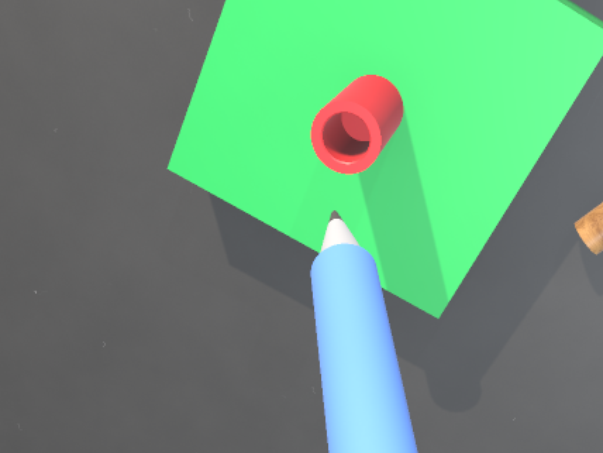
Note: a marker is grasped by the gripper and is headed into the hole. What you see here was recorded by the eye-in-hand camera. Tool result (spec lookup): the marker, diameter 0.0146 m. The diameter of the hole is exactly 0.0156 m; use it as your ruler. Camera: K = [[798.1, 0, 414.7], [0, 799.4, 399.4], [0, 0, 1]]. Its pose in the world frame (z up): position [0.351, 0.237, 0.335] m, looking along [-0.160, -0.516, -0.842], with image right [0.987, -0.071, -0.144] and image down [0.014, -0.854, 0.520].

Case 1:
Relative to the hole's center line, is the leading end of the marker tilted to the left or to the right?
left

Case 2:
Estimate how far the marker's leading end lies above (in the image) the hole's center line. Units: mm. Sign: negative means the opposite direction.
-0.5

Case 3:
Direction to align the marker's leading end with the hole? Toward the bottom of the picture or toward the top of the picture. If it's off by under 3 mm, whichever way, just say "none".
none

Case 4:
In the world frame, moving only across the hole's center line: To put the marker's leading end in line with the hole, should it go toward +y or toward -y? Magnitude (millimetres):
+y, 1.4 mm

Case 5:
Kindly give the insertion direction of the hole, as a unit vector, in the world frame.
[0.00, 0.00, -1.00]

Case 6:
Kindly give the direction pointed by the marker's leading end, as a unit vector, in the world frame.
[-0.28, 0.18, -0.94]

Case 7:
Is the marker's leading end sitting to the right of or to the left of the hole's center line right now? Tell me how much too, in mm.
right, 13.0 mm

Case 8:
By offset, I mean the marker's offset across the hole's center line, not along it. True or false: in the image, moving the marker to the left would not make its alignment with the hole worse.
True

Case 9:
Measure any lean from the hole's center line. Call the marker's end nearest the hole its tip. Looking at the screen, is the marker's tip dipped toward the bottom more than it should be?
No

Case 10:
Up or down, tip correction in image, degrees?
Down 9°

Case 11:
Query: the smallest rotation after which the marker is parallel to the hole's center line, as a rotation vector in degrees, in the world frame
[-11, -16, 0]

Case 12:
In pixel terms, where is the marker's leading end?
[334, 213]

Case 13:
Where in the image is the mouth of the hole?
[345, 138]

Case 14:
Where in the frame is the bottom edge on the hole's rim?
[346, 162]

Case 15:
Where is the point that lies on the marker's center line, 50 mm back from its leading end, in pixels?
[353, 332]

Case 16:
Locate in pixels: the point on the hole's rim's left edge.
[322, 137]

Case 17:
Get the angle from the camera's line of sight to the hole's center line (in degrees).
19 degrees

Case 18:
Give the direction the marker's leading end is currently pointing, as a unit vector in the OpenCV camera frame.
[-0.15, -0.65, 0.75]

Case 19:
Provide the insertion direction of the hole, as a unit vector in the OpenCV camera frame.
[0.14, -0.52, 0.84]

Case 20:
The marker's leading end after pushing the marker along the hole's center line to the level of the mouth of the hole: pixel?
[385, 141]
